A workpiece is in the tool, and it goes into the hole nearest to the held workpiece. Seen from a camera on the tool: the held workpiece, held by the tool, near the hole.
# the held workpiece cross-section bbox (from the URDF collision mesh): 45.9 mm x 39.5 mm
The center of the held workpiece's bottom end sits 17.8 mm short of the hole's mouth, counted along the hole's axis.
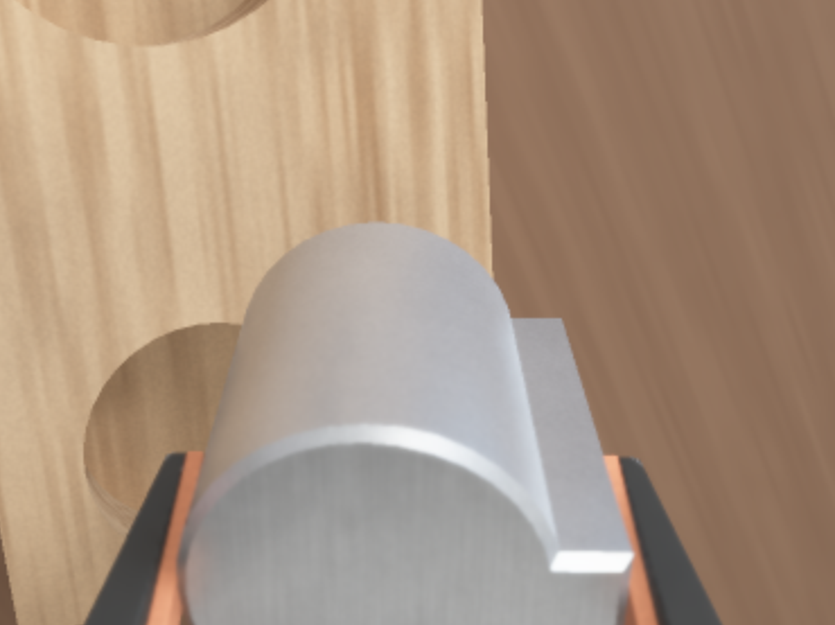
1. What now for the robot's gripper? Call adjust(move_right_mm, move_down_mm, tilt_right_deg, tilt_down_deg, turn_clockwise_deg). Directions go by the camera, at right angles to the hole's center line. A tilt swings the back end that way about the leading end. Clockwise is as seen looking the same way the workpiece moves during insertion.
adjust(-21.2, 20.0, 20, -12, -2)
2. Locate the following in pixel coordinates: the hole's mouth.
(213, 446)
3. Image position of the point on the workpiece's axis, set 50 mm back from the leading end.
(368, 564)
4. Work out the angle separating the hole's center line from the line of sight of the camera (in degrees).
23°
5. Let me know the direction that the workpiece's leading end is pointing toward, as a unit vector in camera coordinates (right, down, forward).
[0.08, -0.46, 0.89]
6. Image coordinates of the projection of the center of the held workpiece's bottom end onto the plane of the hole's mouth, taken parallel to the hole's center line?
(338, 317)
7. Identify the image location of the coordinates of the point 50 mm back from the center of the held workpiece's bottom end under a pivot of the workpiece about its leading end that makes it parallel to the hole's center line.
(542, 469)
